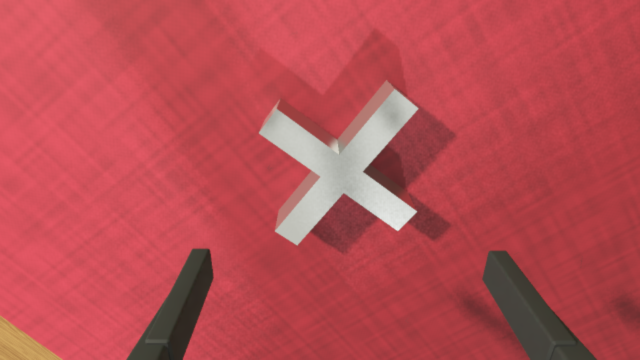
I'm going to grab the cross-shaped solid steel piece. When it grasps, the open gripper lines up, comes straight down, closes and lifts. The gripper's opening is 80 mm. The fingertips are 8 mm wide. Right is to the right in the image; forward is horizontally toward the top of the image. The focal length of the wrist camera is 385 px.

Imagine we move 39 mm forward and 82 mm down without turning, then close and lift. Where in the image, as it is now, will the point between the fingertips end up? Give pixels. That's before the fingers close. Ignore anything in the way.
(337, 78)

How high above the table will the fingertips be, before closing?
14 mm

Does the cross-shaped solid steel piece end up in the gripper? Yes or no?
No
